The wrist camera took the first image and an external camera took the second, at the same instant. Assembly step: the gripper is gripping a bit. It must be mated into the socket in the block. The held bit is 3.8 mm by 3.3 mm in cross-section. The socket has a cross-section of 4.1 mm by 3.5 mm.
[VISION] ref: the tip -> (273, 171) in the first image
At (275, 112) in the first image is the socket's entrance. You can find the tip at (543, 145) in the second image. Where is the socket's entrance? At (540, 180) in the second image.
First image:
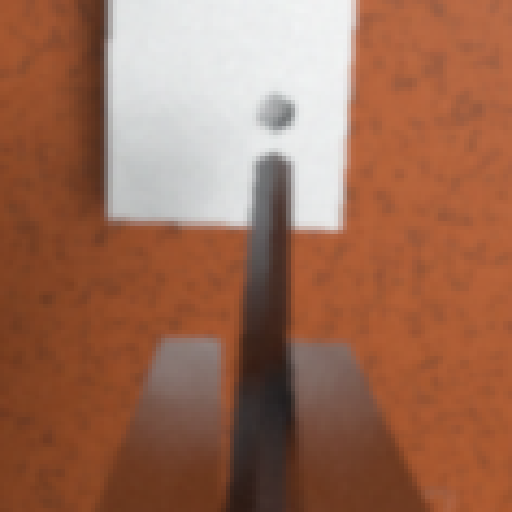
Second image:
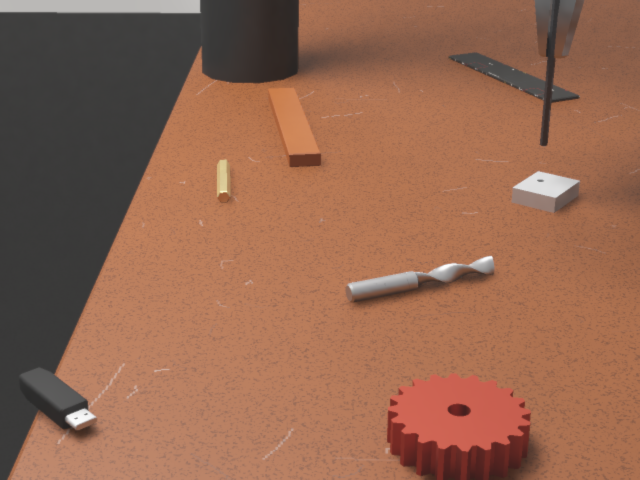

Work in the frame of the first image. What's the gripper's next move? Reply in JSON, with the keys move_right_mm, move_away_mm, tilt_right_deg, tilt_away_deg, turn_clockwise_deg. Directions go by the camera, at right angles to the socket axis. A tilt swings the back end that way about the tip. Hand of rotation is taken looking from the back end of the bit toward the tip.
{"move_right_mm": -0.1, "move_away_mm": 0.0, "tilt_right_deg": 0, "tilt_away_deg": 0, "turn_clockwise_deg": 0}
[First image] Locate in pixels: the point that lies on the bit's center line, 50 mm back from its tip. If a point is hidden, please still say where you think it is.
(260, 416)
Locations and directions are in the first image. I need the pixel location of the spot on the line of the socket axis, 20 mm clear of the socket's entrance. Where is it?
(272, 176)
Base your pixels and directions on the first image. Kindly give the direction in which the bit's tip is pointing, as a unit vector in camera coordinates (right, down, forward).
[0.04, -0.42, 0.90]
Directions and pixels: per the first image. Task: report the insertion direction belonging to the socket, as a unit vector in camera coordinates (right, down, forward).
[0.03, -0.43, 0.90]
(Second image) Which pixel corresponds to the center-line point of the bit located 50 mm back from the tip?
(552, 44)
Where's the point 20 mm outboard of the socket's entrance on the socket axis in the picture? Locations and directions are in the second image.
(544, 142)
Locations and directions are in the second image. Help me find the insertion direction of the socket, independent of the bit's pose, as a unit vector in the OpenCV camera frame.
[0.00, 0.91, 0.41]
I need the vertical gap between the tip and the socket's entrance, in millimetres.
18.5 mm
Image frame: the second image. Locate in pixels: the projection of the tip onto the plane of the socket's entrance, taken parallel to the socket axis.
(540, 180)
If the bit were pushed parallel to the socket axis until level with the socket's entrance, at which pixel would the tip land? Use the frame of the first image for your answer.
(276, 112)
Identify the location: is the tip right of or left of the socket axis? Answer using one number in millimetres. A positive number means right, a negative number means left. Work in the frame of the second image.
-0.1
